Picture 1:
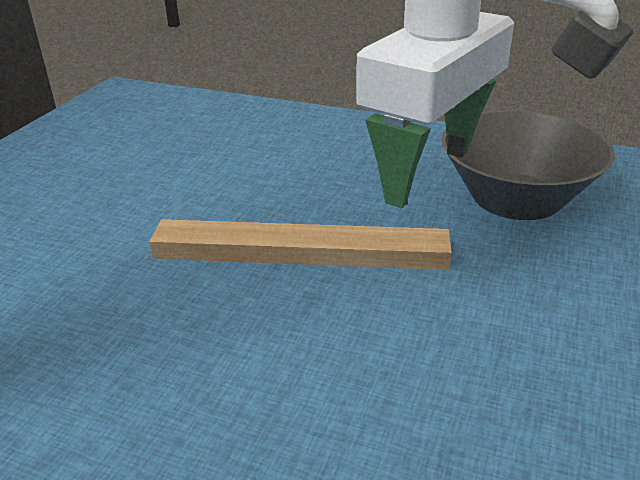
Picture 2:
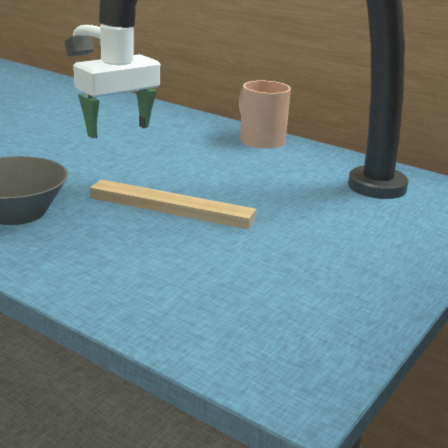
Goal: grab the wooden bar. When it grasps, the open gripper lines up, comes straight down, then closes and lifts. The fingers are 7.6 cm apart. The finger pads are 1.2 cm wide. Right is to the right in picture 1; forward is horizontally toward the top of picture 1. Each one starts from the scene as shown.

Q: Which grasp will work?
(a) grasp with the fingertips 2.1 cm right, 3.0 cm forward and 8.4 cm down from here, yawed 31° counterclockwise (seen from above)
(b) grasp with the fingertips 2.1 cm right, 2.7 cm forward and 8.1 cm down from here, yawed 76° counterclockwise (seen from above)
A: (a)

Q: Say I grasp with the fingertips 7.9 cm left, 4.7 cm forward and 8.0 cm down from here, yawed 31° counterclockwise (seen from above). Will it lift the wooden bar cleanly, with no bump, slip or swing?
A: Yes.

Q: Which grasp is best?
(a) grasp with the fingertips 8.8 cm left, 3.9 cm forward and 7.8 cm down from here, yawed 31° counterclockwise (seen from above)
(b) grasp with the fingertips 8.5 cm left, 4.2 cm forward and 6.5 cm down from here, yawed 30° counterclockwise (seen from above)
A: (a)

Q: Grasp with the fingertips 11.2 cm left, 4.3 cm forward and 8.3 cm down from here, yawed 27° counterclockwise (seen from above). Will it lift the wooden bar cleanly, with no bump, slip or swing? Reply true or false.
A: true

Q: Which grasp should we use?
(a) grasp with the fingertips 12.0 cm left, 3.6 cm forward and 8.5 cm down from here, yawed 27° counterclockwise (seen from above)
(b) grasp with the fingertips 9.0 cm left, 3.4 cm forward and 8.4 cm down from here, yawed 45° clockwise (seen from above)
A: (a)

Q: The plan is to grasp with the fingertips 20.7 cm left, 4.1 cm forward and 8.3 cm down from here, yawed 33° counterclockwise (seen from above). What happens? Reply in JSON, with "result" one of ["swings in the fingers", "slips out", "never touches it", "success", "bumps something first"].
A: {"result": "success"}
